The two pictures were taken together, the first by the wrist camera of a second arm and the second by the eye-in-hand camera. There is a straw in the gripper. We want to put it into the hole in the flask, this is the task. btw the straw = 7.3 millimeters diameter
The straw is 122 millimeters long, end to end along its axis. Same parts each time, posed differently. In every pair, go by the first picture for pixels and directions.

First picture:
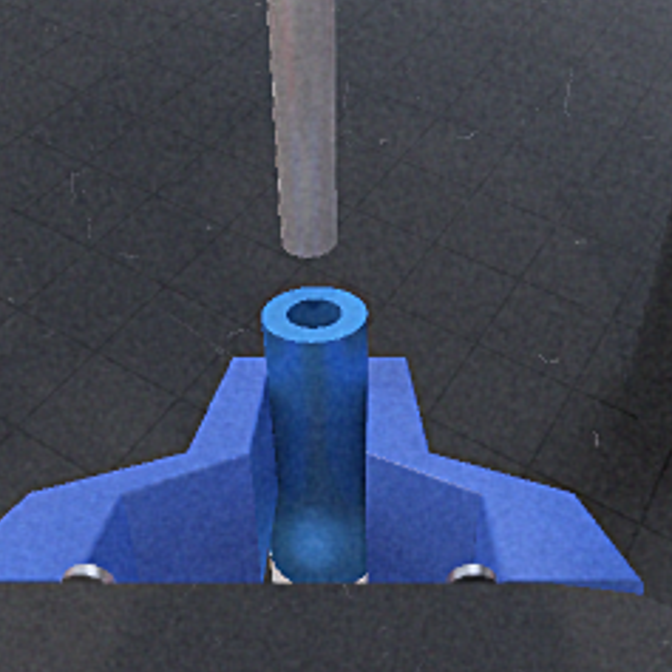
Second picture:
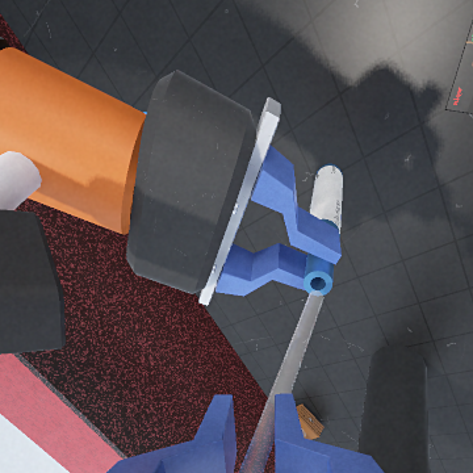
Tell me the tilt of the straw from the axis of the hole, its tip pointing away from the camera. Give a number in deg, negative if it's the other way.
9
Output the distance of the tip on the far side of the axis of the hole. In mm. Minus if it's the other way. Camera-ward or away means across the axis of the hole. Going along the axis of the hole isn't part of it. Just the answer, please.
-0.1
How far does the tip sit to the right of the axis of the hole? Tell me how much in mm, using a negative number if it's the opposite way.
-0.2
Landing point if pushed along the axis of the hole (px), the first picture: [312, 313]
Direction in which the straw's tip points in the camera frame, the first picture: [-0.03, 0.71, 0.71]

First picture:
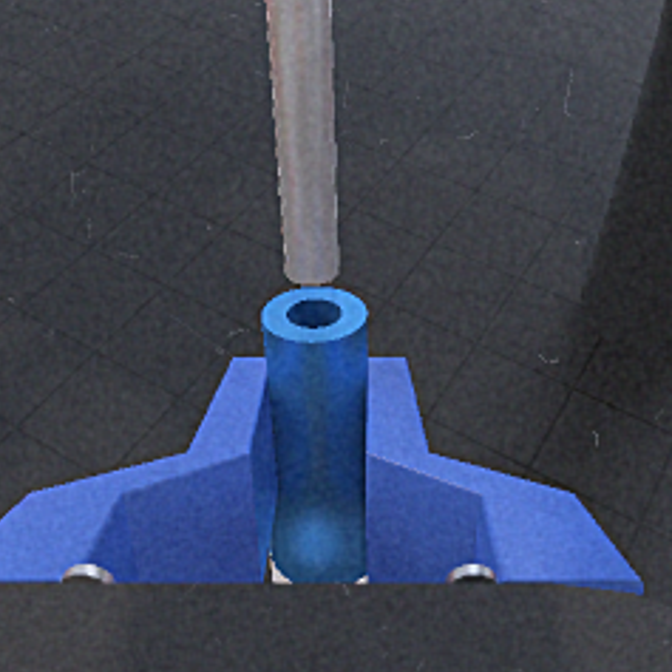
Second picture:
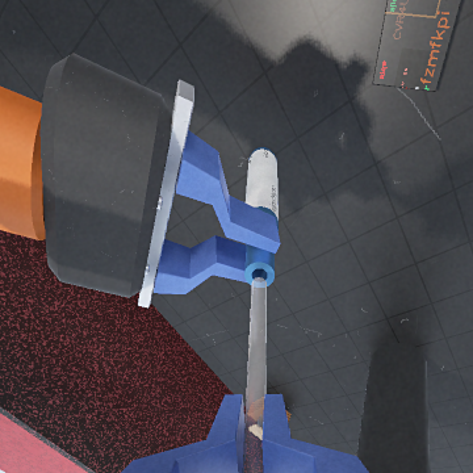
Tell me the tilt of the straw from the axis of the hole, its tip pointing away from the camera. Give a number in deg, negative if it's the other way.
0
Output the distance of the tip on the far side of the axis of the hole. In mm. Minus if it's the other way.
0.0
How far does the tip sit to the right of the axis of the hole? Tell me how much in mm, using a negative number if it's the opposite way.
0.0
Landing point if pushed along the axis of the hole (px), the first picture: [314, 313]
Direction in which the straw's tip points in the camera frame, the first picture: [0.00, 0.80, 0.59]
